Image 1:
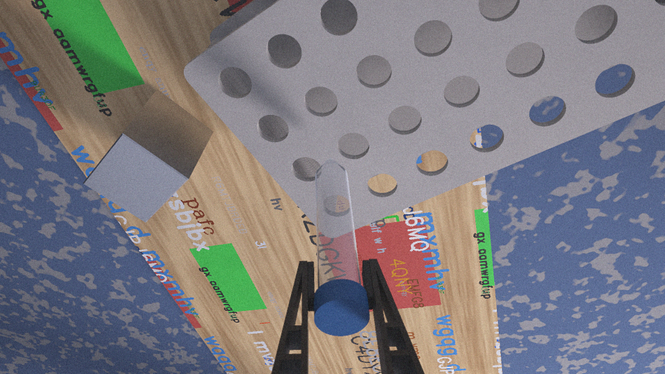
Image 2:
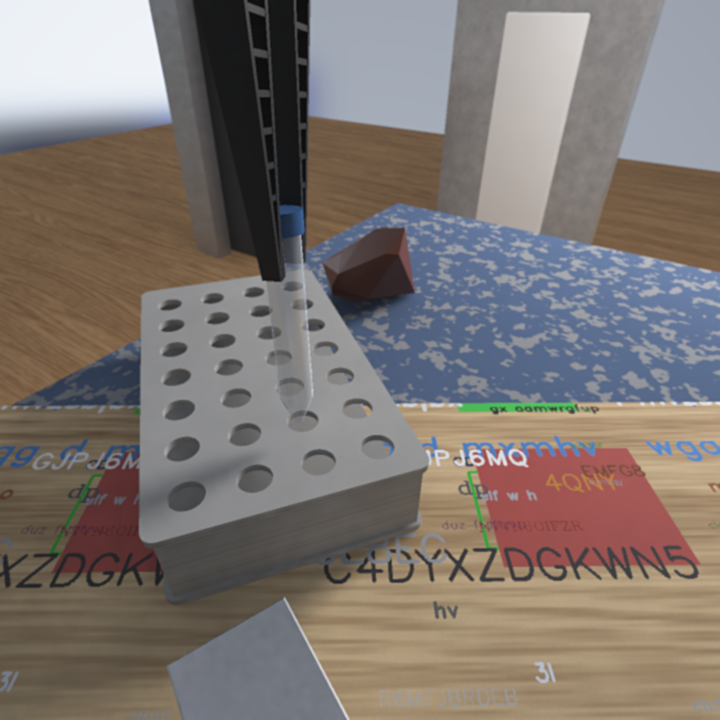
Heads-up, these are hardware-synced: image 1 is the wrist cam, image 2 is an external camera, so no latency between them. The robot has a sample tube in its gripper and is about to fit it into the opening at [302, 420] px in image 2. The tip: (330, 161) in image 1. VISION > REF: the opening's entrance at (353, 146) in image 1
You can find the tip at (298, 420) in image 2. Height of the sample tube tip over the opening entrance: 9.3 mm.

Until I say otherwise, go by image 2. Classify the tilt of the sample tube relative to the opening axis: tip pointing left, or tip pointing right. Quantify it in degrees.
0 deg
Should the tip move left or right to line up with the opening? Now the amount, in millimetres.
2 mm right
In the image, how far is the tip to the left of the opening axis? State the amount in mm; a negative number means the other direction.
+2
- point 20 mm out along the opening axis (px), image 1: (350, 173)
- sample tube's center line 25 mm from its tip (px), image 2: (293, 367)
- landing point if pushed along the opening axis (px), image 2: (300, 436)
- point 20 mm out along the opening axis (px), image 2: (299, 385)
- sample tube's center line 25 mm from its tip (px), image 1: (332, 195)
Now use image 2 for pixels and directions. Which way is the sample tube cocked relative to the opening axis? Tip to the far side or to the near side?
near side
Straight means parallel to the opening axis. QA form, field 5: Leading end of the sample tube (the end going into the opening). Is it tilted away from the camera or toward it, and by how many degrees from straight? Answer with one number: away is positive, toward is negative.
-8°
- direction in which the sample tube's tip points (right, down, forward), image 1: [-0.04, -0.58, 0.82]
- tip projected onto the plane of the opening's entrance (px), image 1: (331, 149)
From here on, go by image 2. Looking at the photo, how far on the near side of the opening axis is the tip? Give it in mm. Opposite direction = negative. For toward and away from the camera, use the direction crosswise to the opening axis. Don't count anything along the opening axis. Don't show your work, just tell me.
+10
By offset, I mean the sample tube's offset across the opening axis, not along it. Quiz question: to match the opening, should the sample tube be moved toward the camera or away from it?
Away from it
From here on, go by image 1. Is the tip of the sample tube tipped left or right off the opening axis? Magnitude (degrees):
7 deg left
